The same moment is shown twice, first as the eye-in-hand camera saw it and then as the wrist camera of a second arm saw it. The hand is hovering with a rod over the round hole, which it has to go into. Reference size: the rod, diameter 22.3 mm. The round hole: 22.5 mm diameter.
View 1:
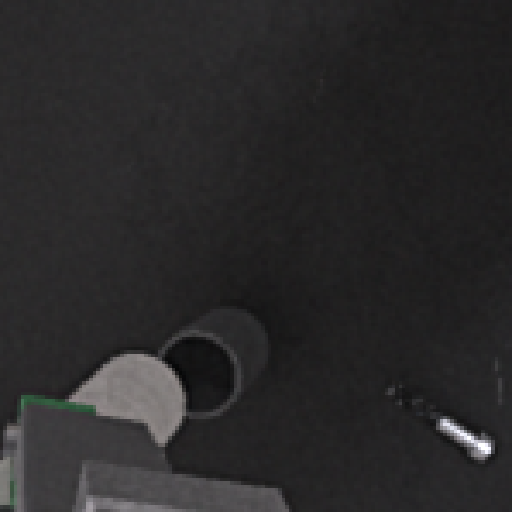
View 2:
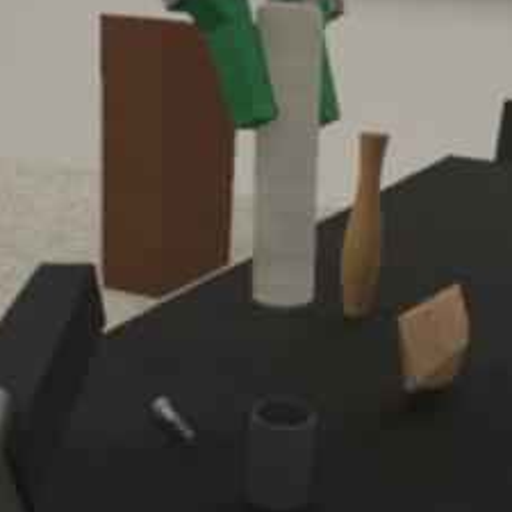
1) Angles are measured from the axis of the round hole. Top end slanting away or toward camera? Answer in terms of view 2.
away
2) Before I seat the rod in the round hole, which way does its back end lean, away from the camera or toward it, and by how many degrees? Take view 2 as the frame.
Away from the camera, by 4 degrees.
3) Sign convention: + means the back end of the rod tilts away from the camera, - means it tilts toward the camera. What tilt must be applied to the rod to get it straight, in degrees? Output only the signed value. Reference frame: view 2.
-4
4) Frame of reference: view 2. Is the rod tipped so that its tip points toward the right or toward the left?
Its tip points toward the right.
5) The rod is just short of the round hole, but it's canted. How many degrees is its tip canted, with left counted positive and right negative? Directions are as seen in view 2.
-3°
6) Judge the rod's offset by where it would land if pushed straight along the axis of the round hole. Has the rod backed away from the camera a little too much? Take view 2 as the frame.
No
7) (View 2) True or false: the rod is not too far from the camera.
True
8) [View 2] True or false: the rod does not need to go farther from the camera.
False
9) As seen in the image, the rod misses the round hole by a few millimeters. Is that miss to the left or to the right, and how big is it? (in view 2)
To the left, 3.5 mm
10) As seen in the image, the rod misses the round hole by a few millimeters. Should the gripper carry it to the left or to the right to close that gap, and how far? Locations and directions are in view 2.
To the right, 3.5 mm
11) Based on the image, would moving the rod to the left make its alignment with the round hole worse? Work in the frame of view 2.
Yes
